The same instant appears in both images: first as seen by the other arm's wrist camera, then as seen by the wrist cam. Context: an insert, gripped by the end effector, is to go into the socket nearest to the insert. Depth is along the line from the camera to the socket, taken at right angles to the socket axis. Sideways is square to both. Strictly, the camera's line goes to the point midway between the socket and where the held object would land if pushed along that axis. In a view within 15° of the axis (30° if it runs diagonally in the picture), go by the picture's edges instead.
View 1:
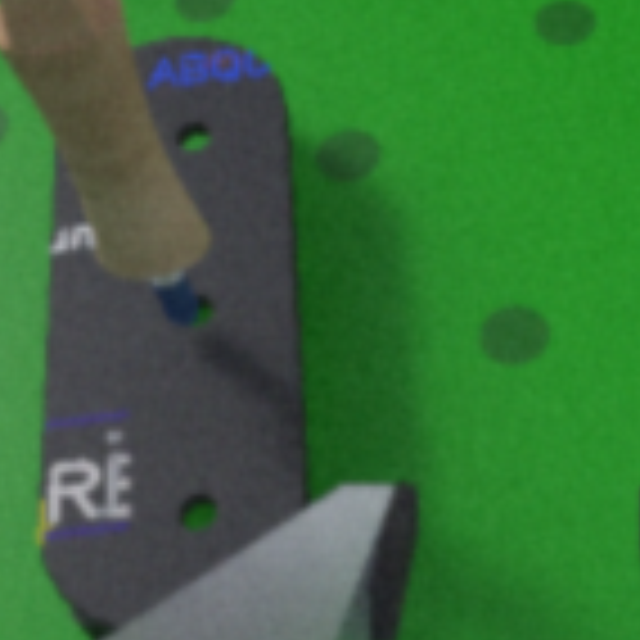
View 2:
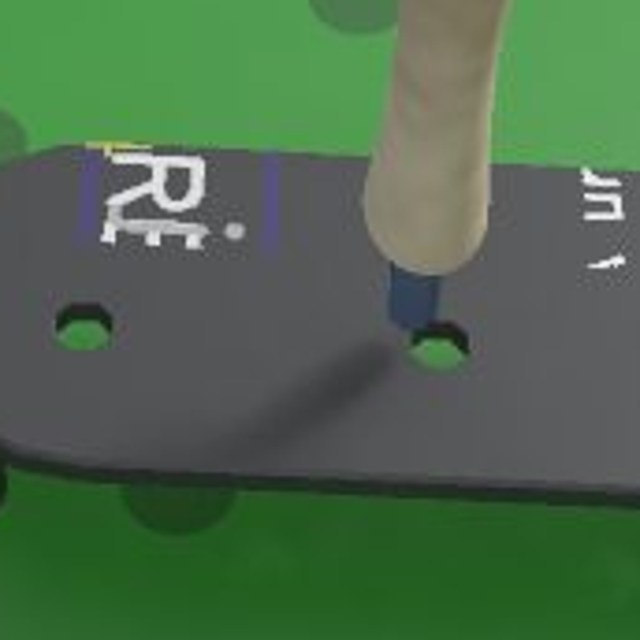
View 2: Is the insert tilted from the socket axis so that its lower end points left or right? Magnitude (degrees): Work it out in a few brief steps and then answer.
Lower end at (410, 317)
30 mm back along its center line: (447, 43)
If it were straight, that would be at (447, 43)
The difference has a component of 0.0 px right
At about 15.91 px/mm, that's 0.0 / 15.91 = 0.0 mm
Its rear end leans asin(0.0 / 30) = 0° that way
Final answer: 0°
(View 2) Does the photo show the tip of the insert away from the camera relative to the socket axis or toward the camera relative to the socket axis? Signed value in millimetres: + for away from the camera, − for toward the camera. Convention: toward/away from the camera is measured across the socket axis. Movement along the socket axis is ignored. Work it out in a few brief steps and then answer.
View 2: lower end at (410, 317), socket at (439, 343)
View 1: lower end at (185, 317), socket at (195, 310)
Let g be the gap along the axis, d the offset away from view 2's camera, and s the offset to the right in view 2
s ≈ -2.4 mm
In view 2 it looks 1.5 mm out along the axis: 0.57 g + 0.82 d + 0.01 s = 1.5
In view 1 it looks -1.3 mm across the axis (right is positive): -0.91 d + 0.42 s = -1.3
Solving: g = 2.2 mm, d = 0.3 mm
Final answer: 0.3
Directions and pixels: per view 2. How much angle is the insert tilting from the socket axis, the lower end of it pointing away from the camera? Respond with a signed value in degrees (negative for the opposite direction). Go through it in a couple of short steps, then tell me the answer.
If it were straight, the insert would be seen about 35° from end-on
It's seen about 35° from end-on
Its rear end leans 35 - 35 = 0°
Final answer: 0
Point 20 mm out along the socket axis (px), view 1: (148, 200)
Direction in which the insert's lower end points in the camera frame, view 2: [-0.07, 0.63, 0.77]
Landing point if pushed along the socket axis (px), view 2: (408, 334)
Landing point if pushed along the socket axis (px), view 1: (190, 328)
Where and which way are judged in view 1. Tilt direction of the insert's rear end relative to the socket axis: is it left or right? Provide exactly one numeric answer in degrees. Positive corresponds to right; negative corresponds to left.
0
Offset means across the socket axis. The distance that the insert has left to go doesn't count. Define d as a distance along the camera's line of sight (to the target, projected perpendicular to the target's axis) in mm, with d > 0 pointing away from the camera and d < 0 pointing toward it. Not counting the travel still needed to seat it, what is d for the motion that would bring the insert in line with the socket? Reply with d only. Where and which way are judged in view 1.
2.0
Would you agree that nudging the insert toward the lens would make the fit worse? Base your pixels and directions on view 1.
Yes
